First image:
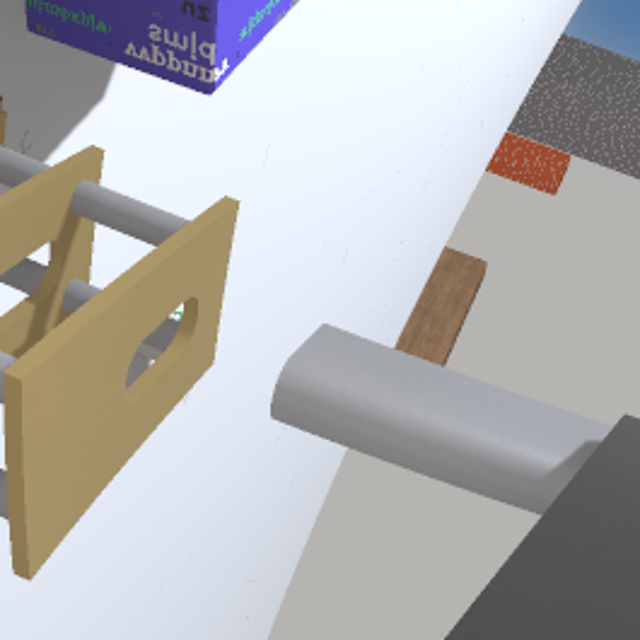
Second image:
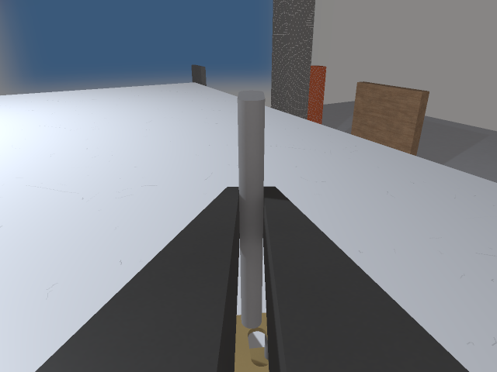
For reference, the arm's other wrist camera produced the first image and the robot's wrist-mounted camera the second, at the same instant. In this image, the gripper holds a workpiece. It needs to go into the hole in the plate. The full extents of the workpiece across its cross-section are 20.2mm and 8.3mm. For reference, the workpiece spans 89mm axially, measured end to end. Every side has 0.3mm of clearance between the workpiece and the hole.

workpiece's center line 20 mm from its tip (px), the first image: [443, 422]
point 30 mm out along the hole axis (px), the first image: [369, 427]
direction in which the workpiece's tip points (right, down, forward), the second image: [0.01, 0.91, 0.41]
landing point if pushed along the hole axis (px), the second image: [251, 342]
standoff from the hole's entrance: 18.9 mm

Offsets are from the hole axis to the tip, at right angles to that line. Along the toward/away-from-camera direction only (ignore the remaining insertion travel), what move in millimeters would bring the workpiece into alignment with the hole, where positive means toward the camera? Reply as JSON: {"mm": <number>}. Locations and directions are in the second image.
{"mm": 1.9}

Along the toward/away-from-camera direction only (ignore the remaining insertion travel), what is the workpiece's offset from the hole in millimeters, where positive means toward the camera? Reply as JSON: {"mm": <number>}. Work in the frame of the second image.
{"mm": -1.9}
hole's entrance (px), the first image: [163, 348]

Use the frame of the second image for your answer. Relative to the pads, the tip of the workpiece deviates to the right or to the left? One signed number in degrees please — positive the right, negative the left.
0.0

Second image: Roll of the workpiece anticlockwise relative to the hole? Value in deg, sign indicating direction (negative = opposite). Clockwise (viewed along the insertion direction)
-7.0

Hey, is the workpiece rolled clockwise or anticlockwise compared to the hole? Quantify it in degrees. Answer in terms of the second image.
7.0° clockwise
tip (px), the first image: [300, 369]
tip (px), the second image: [251, 309]
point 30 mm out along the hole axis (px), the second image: [259, 292]

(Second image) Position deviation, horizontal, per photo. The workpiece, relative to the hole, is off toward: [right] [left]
Left

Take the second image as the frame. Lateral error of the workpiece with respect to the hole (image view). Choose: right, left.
Left
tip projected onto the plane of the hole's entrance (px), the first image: [173, 319]
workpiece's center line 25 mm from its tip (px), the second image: [251, 261]
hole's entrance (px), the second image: [259, 345]
